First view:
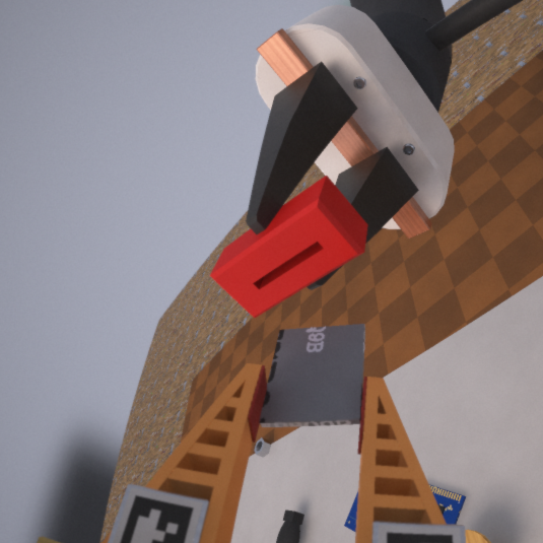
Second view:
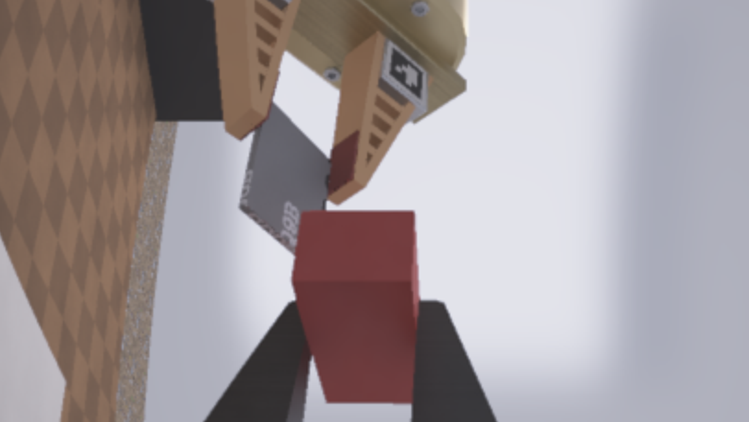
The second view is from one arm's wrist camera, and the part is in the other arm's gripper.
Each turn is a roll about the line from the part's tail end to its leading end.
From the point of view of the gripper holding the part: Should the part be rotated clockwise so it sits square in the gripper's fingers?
yes

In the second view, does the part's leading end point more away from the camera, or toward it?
toward

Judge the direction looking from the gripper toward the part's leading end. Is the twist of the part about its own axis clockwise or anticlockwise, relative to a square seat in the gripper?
anticlockwise
